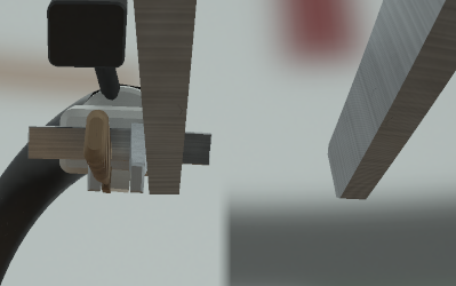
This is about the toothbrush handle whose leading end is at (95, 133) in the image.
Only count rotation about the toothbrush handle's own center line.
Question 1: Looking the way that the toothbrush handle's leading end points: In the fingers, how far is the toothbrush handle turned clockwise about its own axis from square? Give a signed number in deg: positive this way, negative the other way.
-3

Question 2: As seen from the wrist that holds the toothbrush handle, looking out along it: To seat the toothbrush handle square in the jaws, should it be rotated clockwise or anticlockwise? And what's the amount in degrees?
clockwise, 3°

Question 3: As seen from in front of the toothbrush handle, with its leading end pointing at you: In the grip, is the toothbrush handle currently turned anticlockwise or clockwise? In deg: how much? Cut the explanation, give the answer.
clockwise, 3°

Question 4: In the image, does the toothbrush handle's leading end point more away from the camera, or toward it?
toward
